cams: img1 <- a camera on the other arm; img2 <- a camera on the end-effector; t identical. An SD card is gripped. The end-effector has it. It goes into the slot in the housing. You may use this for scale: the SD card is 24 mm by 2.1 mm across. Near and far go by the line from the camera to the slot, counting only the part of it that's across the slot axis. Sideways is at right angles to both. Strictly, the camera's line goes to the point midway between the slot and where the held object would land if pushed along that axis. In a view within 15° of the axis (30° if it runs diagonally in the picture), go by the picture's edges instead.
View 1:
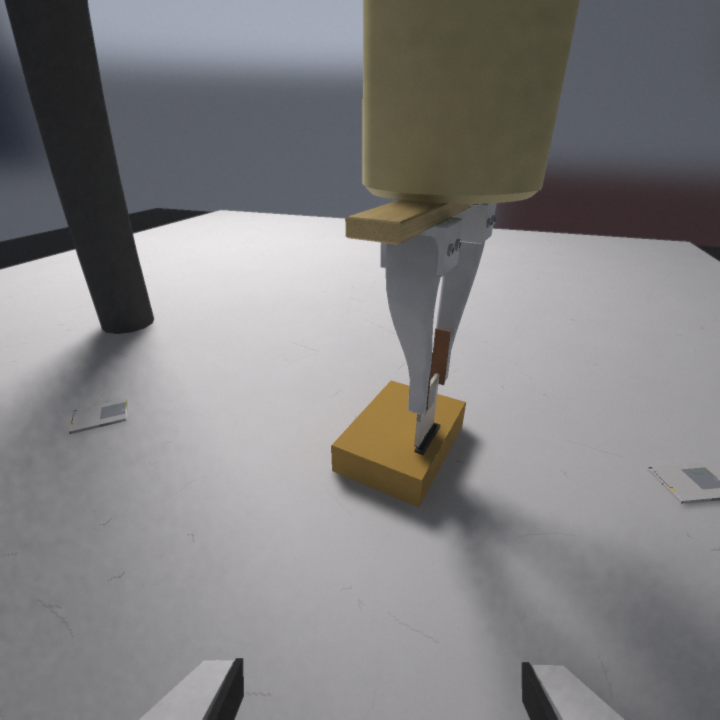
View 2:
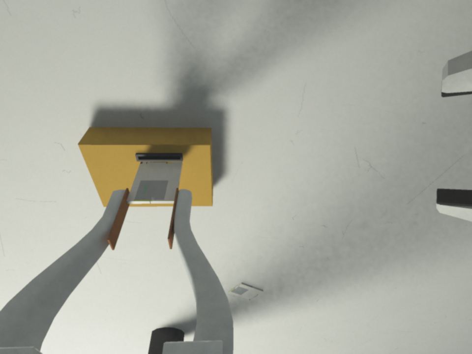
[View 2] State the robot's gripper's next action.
Move the SD card 2 mm left and 1 mm to the near side. Then slide it straight in.
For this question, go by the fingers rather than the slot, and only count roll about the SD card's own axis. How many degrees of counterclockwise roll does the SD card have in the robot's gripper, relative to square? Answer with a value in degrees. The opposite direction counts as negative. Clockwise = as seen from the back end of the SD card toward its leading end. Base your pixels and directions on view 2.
0
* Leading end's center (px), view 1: (424, 434)
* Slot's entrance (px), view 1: (428, 436)
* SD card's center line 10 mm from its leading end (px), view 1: (425, 419)
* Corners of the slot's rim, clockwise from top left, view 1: (433, 423), (438, 425), (422, 451), (417, 449)
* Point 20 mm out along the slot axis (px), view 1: (431, 406)
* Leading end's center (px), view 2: (161, 162)
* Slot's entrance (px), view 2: (159, 158)
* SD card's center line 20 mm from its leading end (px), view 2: (155, 186)
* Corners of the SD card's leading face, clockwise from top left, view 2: (140, 161), (182, 161), (182, 164), (141, 164)
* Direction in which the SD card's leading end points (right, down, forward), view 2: [-0.04, -0.65, 0.75]
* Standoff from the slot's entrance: 2 mm
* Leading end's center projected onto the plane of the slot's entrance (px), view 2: (162, 160)
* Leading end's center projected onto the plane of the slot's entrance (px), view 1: (424, 437)
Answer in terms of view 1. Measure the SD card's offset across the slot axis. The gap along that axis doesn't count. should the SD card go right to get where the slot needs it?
yes
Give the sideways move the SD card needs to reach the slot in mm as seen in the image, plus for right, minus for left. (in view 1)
+2 mm
